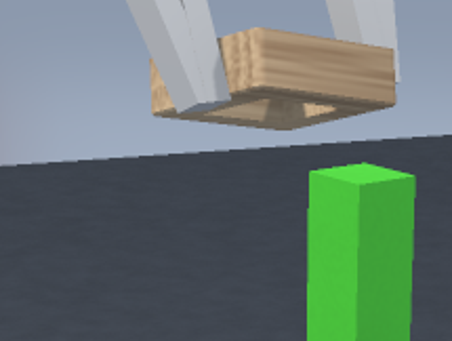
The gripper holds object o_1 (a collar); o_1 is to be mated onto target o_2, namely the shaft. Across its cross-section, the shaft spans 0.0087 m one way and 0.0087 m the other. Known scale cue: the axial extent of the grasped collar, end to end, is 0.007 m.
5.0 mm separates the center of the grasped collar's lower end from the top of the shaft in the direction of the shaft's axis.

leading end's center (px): (274, 111)
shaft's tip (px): (362, 173)
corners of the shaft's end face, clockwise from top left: (309, 171), (364, 163), (415, 175), (359, 184)
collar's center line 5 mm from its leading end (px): (272, 69)
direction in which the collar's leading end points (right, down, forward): [0.04, 1.00, -0.01]
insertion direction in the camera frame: [-0.05, 0.94, 0.33]
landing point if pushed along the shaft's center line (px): (274, 152)
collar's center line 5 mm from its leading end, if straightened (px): (274, 69)

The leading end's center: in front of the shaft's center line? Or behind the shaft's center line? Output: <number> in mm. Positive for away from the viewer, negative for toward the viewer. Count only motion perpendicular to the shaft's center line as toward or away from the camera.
11.1

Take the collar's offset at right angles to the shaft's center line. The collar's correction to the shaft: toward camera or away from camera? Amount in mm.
Toward camera, 11.1 mm.

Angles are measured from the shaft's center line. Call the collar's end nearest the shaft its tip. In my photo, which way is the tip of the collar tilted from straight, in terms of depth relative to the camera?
Toward the camera

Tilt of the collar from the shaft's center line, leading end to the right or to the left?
right
